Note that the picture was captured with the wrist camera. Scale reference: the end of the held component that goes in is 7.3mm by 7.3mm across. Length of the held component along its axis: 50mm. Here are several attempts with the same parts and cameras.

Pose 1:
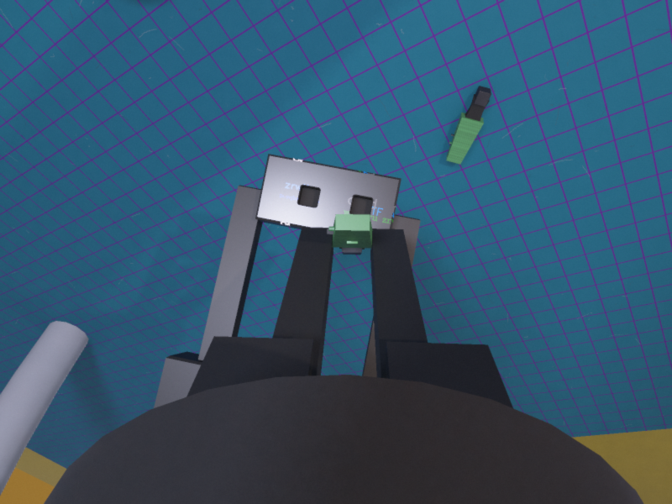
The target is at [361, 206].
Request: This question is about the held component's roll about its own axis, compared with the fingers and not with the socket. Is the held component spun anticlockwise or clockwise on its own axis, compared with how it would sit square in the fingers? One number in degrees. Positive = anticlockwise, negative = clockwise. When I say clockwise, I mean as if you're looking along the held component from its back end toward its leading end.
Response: 0
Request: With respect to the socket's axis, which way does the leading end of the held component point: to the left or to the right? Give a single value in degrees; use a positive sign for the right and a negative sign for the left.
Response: -1
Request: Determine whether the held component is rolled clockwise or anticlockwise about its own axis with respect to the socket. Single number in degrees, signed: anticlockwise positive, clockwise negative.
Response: +10
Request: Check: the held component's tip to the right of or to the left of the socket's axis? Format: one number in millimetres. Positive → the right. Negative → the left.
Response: -3.6
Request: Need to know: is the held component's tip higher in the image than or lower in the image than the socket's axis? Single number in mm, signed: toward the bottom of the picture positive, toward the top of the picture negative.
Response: +16.0
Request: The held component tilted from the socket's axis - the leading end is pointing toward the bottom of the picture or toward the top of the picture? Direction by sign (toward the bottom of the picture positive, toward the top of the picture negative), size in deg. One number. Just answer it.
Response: +5
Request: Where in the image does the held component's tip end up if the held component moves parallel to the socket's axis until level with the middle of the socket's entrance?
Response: [352, 246]

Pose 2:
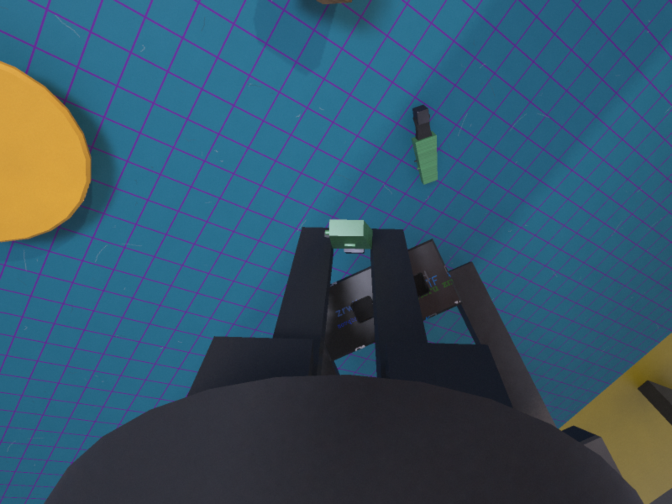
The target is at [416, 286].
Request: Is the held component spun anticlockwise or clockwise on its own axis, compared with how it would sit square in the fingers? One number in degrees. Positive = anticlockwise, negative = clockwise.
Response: 0
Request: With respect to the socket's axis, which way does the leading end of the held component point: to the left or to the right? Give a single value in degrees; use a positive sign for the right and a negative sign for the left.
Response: +2
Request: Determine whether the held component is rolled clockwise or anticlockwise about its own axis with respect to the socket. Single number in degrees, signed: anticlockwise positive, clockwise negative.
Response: -26
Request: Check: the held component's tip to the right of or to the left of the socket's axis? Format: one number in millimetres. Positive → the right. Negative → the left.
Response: -23.0
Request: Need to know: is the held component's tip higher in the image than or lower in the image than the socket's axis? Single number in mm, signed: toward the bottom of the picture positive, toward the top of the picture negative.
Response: -16.1
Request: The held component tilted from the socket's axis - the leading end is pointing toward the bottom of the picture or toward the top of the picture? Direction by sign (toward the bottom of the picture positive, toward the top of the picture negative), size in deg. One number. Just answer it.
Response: -1
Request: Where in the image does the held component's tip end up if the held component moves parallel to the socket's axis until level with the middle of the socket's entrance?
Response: [355, 244]

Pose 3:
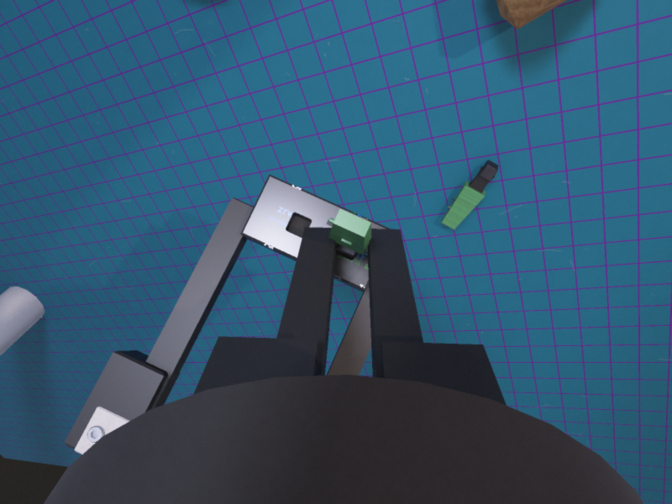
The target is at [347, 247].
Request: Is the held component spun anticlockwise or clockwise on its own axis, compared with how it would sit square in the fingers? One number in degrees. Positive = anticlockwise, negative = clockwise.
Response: -23
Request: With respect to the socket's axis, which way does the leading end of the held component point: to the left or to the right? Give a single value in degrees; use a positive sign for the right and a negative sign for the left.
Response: 0
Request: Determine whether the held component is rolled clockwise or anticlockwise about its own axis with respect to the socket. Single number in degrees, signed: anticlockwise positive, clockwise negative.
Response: 0
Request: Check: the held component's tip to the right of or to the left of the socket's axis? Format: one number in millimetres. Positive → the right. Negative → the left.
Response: +0.1
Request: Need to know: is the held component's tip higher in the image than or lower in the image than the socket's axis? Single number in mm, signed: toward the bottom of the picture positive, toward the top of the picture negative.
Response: 0.0
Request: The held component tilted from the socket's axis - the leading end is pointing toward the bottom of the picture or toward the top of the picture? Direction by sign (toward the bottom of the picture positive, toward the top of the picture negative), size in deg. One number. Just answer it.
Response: 0
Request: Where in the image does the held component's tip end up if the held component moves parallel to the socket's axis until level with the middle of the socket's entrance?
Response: [347, 247]

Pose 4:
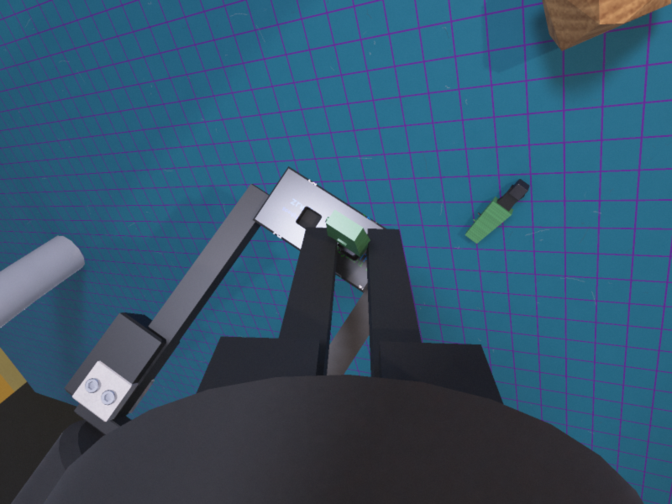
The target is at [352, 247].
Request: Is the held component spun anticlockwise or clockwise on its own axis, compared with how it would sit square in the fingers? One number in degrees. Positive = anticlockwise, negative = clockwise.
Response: -32
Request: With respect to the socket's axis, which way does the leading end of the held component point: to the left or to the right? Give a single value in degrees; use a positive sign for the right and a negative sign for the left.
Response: 0
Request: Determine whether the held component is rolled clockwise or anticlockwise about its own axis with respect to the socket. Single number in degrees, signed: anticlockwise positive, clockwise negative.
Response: 0
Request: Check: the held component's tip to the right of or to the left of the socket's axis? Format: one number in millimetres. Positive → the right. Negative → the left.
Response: 0.0
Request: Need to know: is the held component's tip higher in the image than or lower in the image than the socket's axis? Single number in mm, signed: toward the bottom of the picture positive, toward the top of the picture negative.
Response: 0.0
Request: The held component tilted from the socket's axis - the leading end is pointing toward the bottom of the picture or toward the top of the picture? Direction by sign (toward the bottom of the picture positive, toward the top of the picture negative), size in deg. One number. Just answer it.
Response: 0
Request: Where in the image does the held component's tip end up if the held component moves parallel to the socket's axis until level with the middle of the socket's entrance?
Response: [352, 247]

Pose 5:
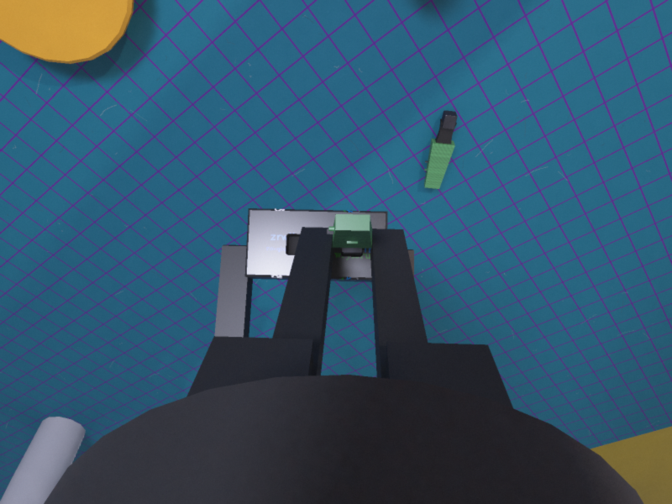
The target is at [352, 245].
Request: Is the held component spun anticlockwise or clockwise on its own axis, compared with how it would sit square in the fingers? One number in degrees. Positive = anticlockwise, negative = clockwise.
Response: 0
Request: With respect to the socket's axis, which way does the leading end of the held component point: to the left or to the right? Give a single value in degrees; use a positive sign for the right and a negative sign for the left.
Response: 0
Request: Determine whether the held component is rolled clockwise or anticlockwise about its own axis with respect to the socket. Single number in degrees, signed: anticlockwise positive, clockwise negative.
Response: 0
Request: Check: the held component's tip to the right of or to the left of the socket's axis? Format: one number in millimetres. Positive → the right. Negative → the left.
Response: 0.0
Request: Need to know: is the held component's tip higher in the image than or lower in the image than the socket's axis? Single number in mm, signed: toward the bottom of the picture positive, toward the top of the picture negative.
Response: 0.0
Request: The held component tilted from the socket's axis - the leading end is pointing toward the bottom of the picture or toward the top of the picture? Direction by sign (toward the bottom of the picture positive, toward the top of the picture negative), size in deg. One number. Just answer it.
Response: 0
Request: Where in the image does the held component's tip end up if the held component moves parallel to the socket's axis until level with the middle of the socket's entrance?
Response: [352, 245]

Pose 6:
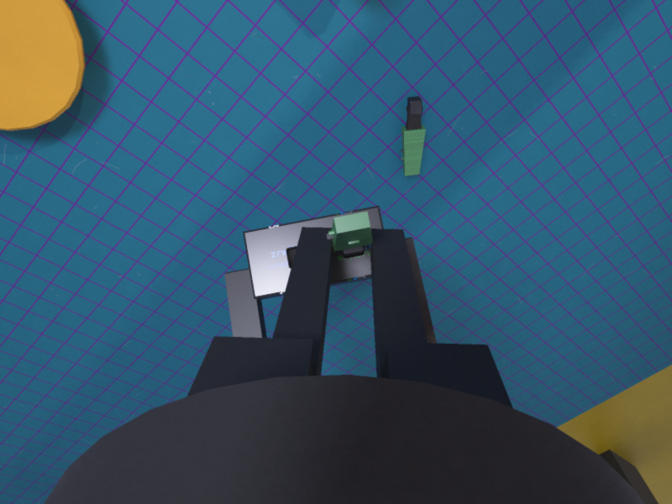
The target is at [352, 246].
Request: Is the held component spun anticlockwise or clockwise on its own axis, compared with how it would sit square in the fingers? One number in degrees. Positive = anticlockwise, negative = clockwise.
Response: +12
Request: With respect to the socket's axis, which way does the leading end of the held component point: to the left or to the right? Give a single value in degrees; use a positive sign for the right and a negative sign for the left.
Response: 0
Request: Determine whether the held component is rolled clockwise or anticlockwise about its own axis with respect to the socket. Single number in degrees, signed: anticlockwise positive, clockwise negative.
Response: 0
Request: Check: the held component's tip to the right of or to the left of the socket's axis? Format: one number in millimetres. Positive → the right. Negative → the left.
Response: -0.1
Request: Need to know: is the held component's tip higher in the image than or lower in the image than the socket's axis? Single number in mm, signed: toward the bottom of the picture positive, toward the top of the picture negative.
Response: 0.0
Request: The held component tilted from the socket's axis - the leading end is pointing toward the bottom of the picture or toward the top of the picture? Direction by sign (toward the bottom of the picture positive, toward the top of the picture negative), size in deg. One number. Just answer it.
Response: 0
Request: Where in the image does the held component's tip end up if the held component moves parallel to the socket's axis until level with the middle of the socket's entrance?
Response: [351, 246]

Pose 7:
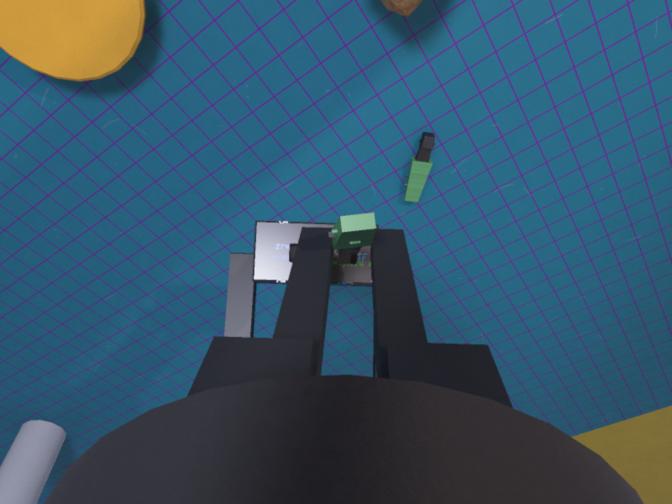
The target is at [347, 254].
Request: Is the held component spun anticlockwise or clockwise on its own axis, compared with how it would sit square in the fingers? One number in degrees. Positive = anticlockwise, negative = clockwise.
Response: +8
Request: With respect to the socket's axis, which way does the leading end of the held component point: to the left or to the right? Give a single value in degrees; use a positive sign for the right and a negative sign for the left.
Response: 0
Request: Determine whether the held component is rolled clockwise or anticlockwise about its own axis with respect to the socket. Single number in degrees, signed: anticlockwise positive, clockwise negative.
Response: +8
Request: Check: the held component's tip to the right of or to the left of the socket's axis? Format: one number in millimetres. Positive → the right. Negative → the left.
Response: -1.3
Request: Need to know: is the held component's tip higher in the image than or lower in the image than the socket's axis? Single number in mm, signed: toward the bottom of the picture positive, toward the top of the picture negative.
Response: -0.3
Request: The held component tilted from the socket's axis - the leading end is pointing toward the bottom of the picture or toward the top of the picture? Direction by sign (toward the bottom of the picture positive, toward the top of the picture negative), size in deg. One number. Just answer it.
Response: -1
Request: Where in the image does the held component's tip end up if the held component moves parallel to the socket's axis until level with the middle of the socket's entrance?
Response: [344, 253]

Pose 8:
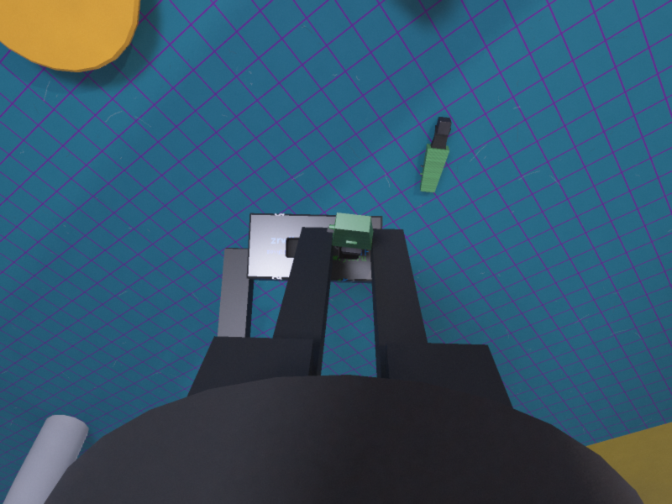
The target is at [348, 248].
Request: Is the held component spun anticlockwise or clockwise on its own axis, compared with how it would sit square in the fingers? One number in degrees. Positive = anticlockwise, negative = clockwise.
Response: -5
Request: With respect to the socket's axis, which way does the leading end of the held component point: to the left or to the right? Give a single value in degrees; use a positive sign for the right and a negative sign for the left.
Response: 0
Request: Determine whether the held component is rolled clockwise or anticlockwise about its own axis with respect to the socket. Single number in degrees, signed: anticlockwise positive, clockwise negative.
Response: -5
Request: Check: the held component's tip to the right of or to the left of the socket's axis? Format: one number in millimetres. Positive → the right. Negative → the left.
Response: +1.5
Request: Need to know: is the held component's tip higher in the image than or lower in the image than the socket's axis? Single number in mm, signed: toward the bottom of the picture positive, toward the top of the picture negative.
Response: -0.1
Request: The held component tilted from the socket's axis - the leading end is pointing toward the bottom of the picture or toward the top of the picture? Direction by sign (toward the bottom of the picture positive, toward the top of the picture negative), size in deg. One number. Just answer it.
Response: 0
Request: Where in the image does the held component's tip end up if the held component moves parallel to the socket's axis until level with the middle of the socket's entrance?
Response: [352, 248]
